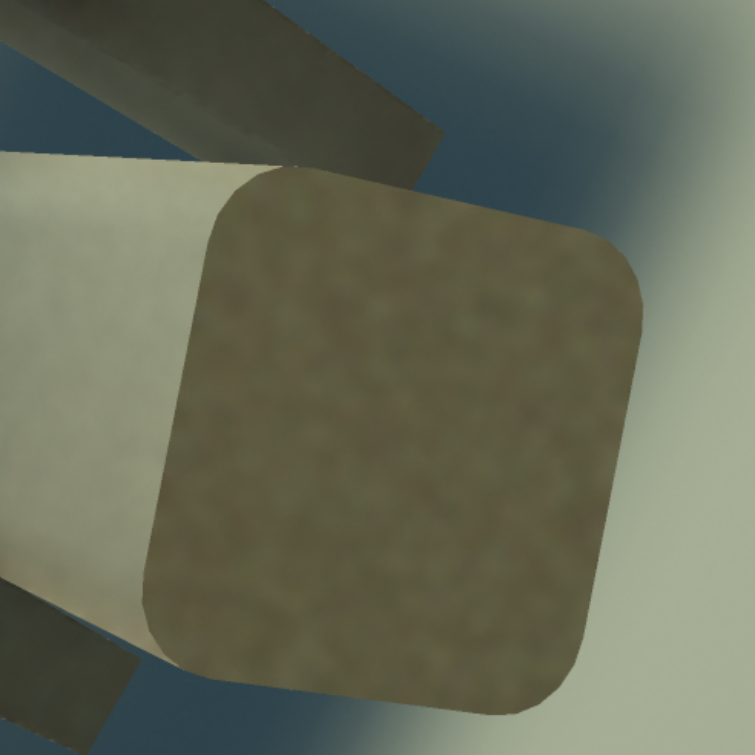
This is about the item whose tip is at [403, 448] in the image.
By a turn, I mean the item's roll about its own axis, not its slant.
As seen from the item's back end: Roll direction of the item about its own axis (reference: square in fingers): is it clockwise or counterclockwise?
clockwise

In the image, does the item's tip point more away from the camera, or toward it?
toward

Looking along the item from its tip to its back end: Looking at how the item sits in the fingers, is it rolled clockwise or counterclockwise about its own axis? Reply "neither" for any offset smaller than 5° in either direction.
counterclockwise
